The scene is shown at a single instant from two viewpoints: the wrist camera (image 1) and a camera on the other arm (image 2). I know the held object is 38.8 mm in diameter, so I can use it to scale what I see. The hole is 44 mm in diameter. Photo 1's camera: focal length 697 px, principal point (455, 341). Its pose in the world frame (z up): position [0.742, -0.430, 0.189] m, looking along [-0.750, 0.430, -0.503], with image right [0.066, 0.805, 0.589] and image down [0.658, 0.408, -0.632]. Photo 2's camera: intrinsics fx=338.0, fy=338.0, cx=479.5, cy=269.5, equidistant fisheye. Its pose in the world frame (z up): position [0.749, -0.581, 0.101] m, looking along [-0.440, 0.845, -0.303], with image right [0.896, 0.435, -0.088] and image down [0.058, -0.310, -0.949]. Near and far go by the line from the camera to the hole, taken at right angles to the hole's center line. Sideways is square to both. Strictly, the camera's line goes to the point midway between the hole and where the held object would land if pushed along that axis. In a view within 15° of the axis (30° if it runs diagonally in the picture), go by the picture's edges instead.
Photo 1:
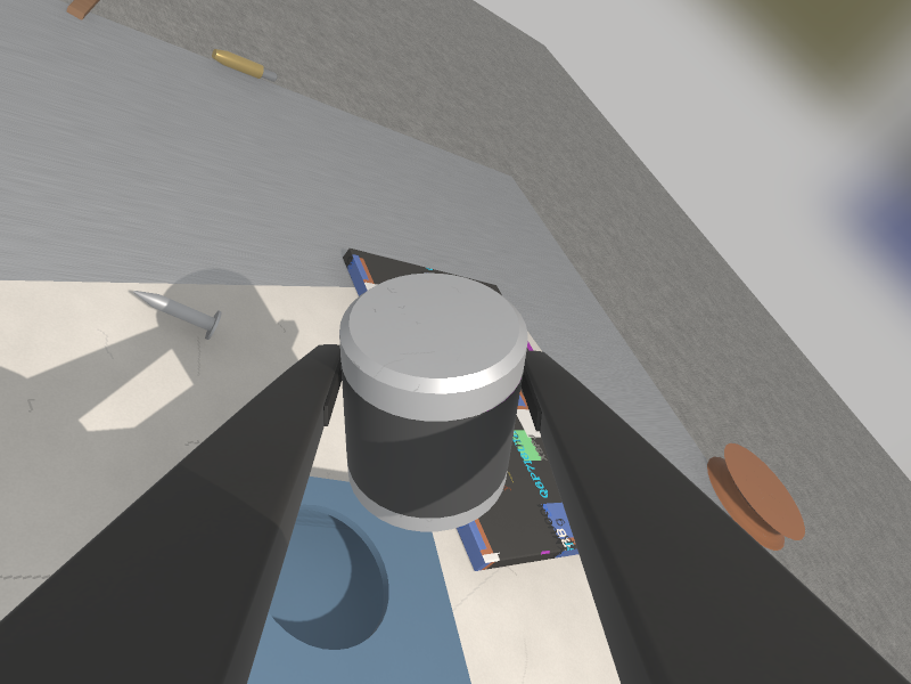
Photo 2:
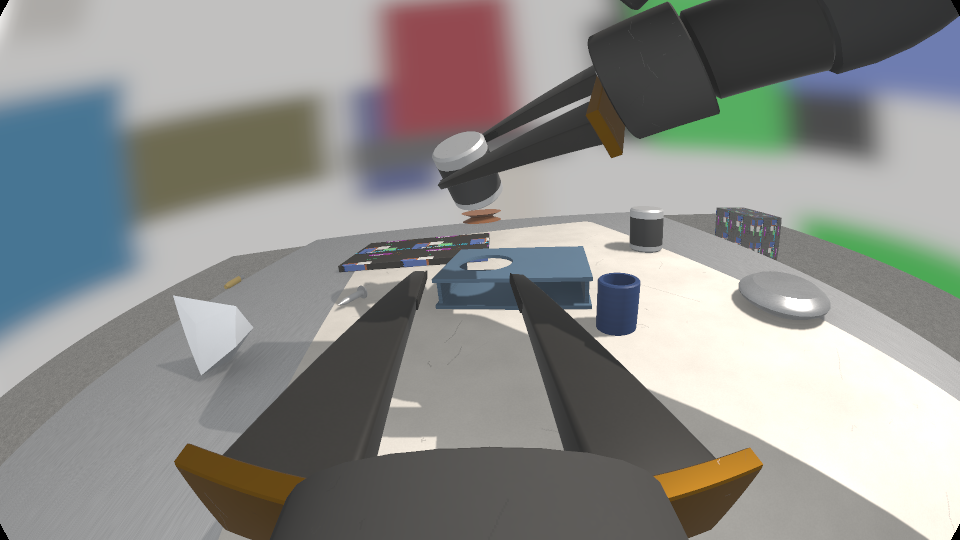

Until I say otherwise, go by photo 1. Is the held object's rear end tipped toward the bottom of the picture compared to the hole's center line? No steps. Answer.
no

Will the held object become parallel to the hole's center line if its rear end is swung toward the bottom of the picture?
yes

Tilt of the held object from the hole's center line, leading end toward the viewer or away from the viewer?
away

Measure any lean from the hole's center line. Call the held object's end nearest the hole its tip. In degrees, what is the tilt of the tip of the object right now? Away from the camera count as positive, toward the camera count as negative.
+19.9°
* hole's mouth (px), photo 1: (324, 572)
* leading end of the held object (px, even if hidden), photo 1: (427, 470)
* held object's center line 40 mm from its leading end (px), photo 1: (433, 346)
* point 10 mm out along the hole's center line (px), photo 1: (342, 555)
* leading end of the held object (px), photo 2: (479, 195)
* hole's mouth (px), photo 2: (485, 262)
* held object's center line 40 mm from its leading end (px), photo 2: (460, 152)
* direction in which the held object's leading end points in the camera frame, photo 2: [0.33, 0.63, 0.70]
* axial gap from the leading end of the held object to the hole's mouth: 54.2 mm
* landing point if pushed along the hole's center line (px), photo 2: (485, 262)
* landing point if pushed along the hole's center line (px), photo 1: (319, 572)

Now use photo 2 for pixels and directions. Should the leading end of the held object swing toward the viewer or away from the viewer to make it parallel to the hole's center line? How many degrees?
toward, 29.3 degrees
